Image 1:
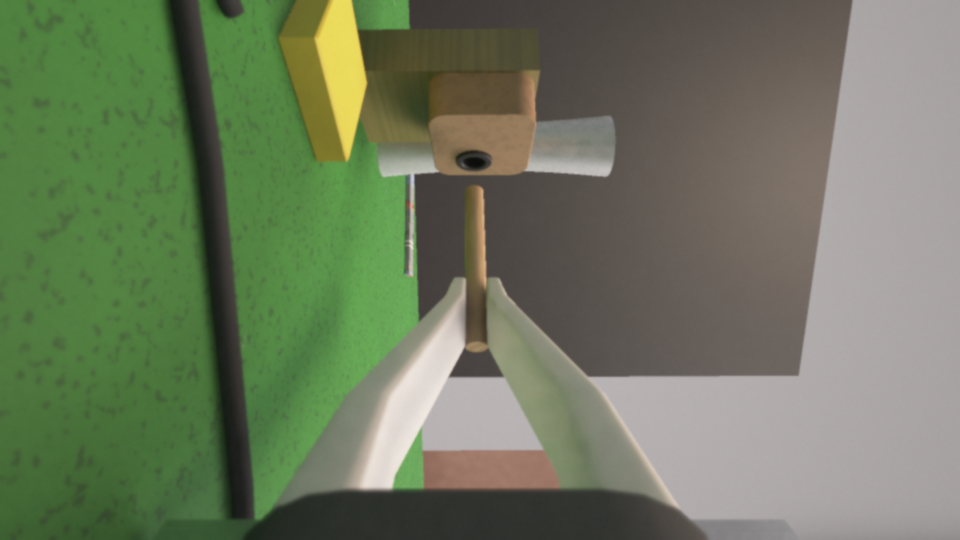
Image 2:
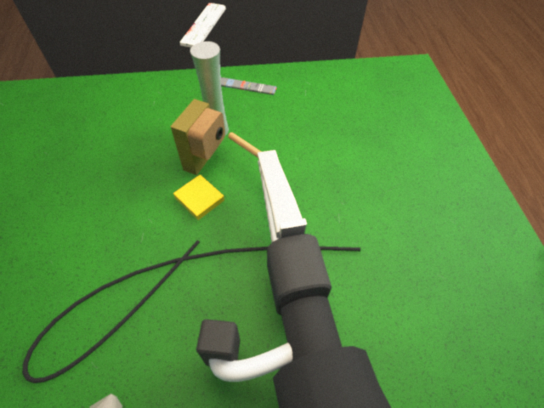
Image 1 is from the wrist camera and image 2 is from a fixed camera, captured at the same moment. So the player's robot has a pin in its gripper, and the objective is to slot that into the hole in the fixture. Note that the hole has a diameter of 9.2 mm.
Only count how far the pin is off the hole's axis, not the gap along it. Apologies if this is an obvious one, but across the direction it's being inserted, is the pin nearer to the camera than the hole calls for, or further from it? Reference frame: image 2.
further
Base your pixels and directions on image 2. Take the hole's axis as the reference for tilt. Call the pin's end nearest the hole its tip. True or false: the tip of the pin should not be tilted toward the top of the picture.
True
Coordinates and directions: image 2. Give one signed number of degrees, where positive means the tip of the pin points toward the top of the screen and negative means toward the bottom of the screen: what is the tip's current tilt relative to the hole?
12.8
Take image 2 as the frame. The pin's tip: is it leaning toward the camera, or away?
away
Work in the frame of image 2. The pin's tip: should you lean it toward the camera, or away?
toward
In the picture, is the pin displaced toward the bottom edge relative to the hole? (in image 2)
No
